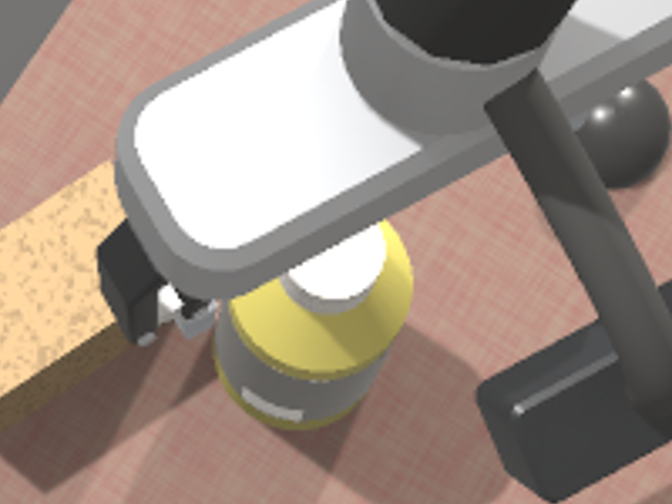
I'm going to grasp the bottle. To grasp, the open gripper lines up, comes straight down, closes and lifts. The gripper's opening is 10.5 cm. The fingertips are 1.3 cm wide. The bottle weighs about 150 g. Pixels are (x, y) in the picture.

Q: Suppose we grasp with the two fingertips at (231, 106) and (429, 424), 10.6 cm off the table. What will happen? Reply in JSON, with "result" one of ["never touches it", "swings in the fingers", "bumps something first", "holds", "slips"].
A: {"result": "holds"}
